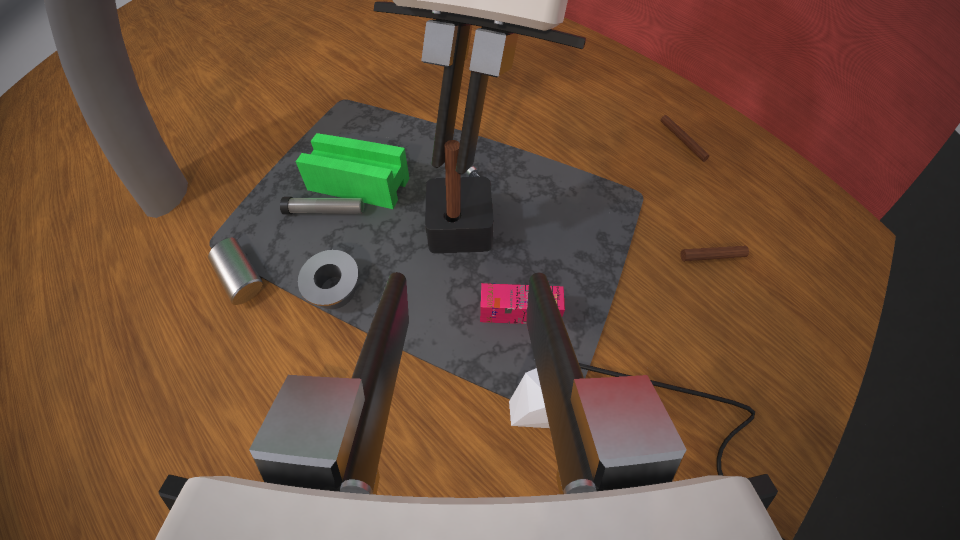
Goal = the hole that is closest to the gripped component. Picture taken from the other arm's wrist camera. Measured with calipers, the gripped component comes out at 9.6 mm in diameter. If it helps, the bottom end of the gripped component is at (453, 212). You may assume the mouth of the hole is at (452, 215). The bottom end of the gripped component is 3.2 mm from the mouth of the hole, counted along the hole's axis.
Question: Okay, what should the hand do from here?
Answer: Shift the gripped component 0.9 mm left. Then push it straight in.

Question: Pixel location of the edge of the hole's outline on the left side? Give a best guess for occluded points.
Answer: (444, 216)

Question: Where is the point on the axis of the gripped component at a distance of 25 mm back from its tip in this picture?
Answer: (453, 189)

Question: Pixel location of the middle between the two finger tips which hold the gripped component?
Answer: (452, 165)

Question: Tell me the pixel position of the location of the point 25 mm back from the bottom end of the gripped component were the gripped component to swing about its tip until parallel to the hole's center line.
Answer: (452, 188)

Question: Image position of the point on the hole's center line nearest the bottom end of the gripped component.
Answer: (452, 212)

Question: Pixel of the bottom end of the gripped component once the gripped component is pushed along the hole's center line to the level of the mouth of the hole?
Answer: (453, 215)
